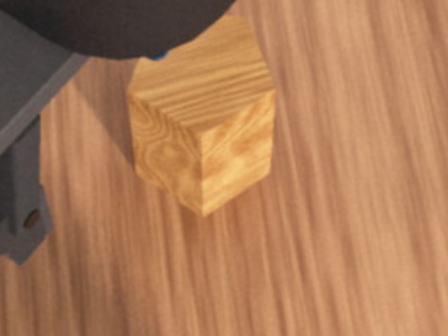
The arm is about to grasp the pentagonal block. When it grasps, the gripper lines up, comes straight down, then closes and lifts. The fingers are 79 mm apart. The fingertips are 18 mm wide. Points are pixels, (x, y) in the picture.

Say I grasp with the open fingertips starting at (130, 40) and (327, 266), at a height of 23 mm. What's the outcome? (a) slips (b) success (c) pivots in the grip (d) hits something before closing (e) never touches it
b
